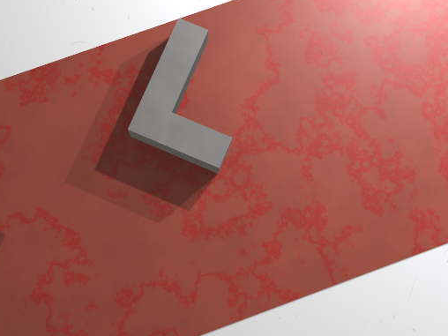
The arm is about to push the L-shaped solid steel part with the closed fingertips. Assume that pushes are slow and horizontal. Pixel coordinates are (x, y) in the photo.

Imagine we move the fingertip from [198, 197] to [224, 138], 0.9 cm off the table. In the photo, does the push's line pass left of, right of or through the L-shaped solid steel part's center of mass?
Right of it

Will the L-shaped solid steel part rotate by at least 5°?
Yes.
